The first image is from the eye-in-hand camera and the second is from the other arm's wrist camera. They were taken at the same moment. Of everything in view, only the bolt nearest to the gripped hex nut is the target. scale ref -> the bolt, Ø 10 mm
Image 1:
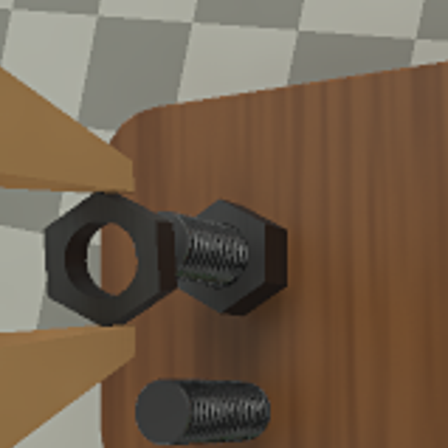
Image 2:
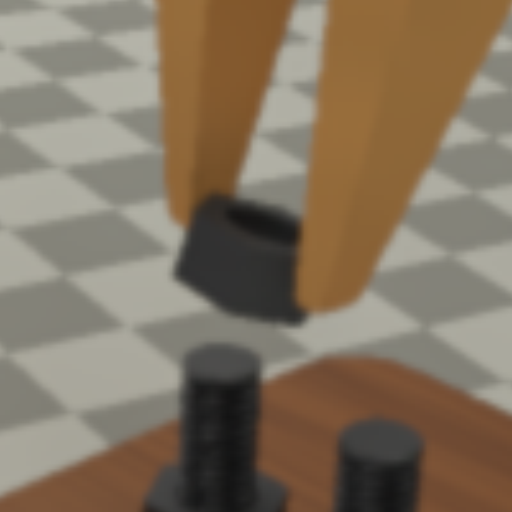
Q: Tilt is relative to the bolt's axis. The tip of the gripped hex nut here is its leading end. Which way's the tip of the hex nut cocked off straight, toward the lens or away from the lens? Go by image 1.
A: Away
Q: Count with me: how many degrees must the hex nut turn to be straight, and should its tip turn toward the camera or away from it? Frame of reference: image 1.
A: 15.3 degrees, toward the camera.
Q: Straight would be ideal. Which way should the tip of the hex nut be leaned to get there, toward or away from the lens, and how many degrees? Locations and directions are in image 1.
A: Toward the lens, 15.3°
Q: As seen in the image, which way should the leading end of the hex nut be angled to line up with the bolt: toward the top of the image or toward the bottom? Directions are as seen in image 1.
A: bottom
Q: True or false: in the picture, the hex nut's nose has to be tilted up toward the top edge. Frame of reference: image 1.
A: False
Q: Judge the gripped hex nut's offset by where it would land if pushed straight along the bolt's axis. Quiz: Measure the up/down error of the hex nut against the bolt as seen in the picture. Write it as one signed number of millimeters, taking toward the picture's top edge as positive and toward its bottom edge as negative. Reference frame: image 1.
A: -3 mm
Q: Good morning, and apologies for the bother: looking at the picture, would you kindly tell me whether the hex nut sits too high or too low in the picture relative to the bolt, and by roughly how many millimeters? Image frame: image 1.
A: Too low, by 3 mm
